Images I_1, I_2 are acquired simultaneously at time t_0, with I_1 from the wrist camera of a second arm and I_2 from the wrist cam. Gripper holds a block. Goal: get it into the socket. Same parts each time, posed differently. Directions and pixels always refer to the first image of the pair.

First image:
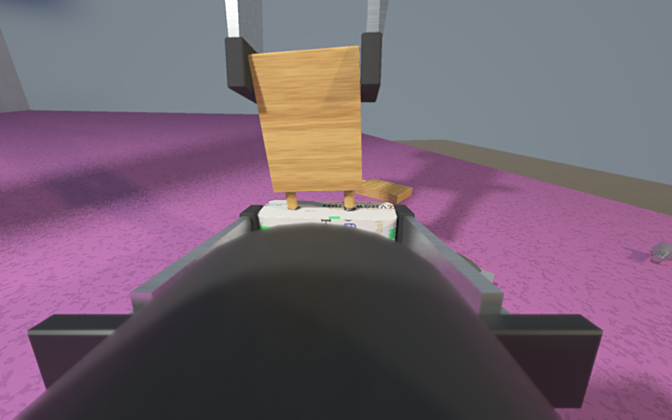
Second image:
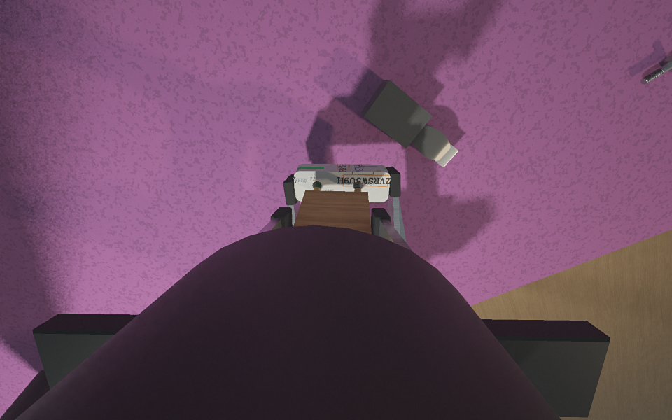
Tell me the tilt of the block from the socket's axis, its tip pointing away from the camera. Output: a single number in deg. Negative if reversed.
5

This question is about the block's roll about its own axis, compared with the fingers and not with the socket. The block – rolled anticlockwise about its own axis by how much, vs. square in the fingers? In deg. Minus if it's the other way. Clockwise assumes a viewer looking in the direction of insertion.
0

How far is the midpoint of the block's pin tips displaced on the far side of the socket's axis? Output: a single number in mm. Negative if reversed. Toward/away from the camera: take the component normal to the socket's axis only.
-2

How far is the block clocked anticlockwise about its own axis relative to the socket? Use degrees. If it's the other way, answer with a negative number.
0

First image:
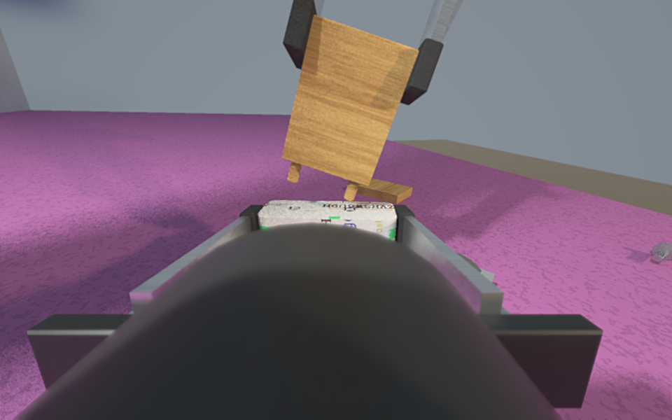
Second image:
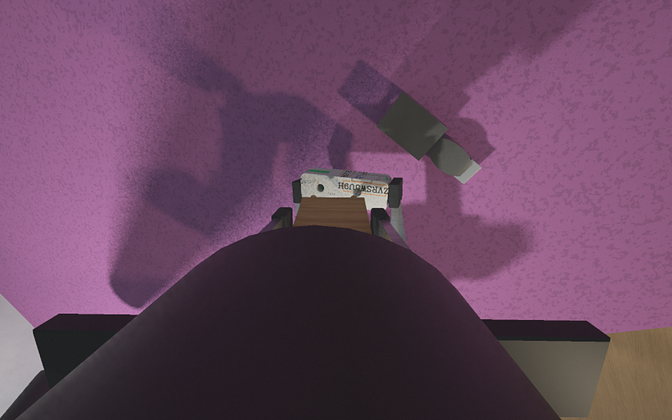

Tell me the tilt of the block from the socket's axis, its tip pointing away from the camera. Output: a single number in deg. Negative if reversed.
3

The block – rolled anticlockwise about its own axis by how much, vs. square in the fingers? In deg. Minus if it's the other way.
0

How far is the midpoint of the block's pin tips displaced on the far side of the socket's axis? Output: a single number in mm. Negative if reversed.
-2

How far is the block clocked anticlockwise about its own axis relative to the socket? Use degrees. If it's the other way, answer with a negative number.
0

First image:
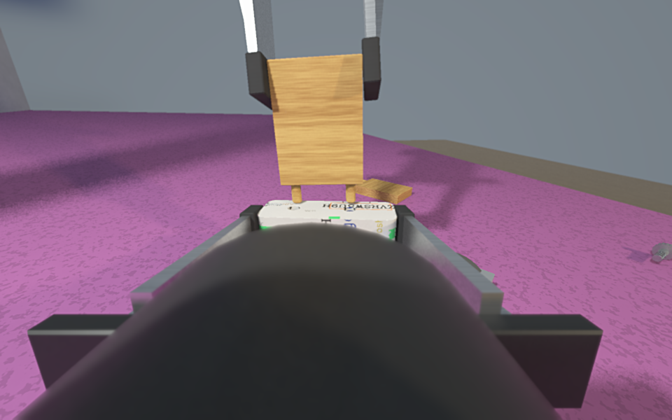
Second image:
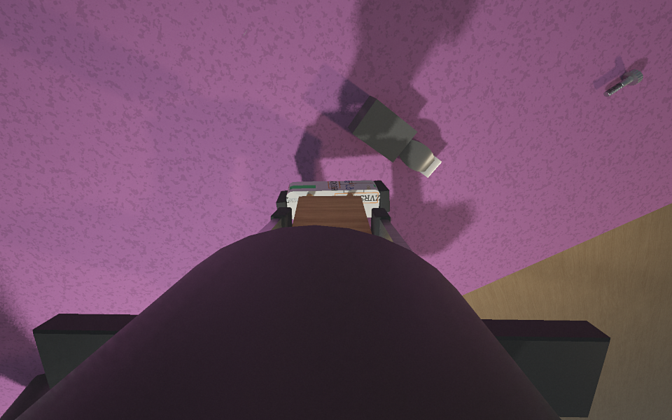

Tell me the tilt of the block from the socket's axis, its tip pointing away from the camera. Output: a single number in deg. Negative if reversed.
-3

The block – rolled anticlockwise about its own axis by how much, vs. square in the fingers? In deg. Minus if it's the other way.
0

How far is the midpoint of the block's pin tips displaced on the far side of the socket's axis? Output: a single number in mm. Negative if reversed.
6

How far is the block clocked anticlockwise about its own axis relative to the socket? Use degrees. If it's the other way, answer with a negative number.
0

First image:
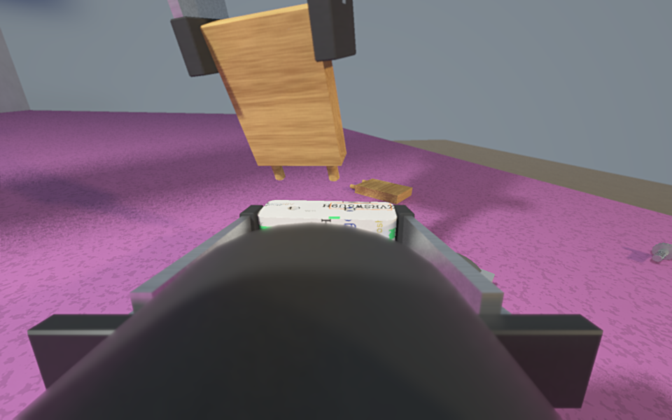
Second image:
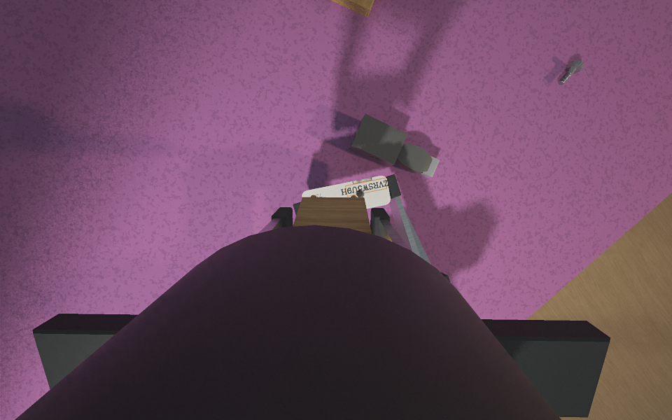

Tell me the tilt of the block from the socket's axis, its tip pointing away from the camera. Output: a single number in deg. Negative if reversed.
18

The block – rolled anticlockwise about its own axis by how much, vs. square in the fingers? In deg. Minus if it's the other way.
0

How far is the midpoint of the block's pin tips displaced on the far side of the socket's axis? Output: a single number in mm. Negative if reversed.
2

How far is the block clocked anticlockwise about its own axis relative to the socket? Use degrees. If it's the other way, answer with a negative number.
-11

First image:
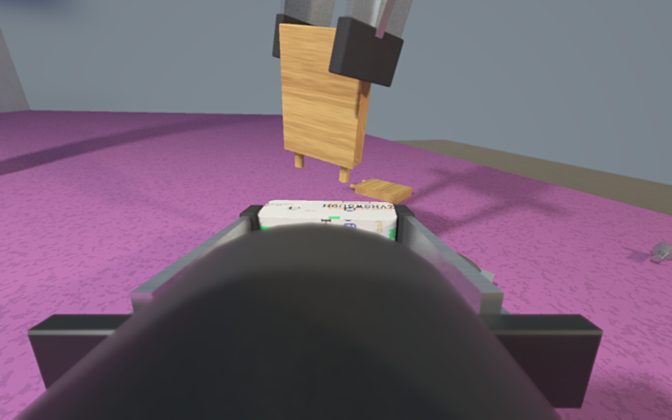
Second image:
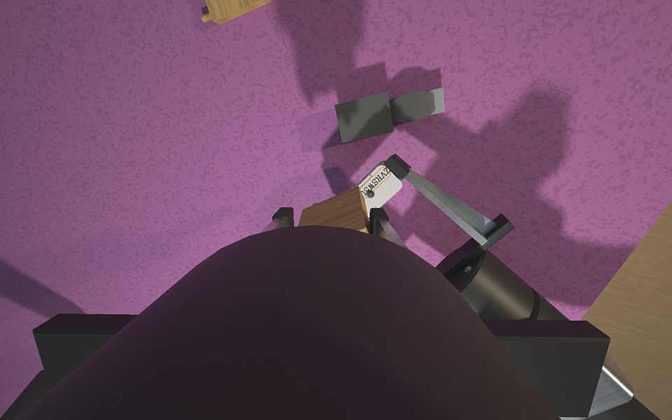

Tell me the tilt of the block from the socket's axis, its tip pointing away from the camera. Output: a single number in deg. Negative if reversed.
12

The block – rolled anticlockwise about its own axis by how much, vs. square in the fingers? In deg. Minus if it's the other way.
25

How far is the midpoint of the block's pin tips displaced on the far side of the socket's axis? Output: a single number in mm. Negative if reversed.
17

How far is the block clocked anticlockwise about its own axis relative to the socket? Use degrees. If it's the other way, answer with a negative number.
-24

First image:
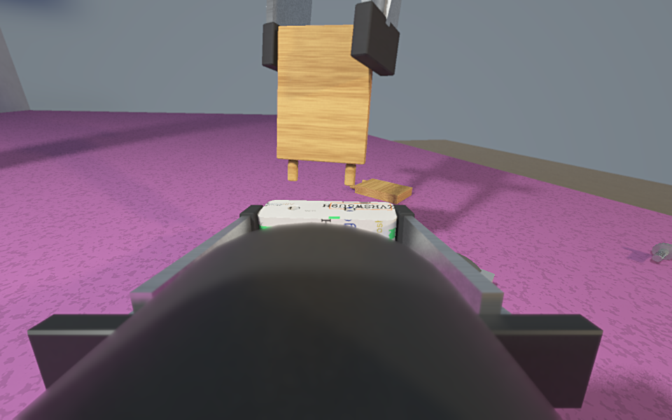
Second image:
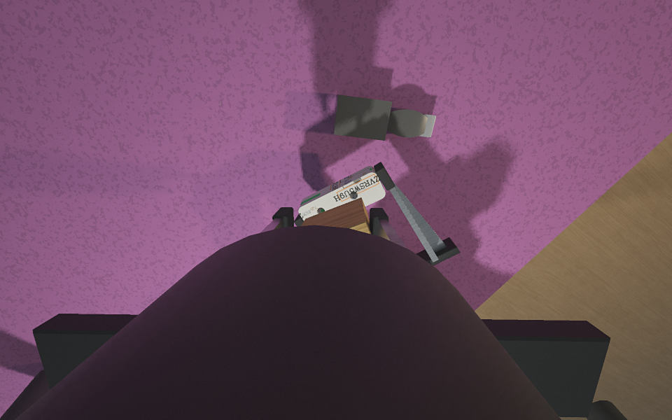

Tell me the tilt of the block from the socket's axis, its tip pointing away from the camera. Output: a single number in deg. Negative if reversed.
-10

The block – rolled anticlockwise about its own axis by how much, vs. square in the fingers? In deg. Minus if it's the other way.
22

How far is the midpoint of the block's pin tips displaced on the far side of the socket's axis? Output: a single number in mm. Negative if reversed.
0

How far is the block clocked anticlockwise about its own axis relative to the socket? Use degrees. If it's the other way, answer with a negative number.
-6
